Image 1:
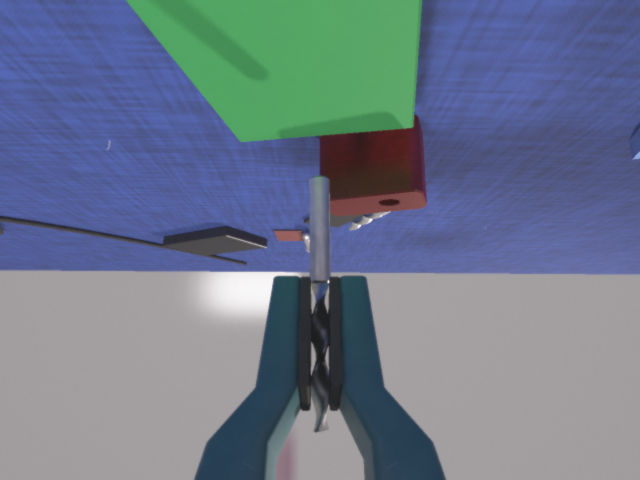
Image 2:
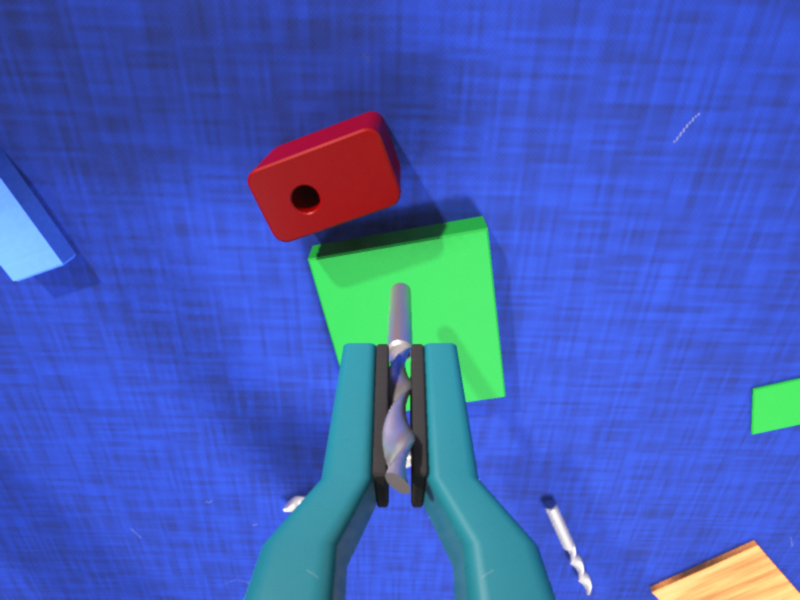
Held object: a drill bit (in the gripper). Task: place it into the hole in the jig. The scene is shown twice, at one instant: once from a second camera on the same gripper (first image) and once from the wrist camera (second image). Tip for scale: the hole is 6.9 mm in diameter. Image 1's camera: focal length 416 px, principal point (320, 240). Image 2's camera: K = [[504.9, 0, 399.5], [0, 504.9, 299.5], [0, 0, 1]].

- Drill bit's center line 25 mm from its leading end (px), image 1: (320, 268)
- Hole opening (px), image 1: (389, 202)
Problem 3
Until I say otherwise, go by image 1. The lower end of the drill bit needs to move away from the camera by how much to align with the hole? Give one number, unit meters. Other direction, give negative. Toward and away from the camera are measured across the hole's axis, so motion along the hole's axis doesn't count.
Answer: 0.0267
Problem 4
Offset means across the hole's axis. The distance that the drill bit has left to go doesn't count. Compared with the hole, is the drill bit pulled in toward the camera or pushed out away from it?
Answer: Pulled in
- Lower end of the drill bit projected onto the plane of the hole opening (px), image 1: (319, 174)
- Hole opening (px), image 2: (305, 199)
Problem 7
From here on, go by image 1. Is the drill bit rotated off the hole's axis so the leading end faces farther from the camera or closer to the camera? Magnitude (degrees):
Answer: 1° closer
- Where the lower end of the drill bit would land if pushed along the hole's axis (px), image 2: (400, 289)
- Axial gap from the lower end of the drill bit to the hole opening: 0.0012 m
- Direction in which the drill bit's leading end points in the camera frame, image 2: [0.01, -0.47, 0.88]
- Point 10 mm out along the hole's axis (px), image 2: (298, 213)
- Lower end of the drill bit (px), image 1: (319, 178)
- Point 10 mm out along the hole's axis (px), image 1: (390, 231)
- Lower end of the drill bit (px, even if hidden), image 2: (400, 291)
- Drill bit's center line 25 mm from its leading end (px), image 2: (399, 342)
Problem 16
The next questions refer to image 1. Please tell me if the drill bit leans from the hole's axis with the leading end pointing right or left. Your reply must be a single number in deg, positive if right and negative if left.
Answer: -1
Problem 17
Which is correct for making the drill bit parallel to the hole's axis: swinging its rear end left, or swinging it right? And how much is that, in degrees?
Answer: 1° left
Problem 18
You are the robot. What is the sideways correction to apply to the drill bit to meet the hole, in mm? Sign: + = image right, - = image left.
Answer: +20.8 mm
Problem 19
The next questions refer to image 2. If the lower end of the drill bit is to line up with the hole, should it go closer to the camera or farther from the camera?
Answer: Closer
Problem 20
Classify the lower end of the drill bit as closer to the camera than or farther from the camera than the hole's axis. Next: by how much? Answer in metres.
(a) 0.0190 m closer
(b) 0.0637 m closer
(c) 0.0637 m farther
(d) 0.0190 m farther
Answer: d
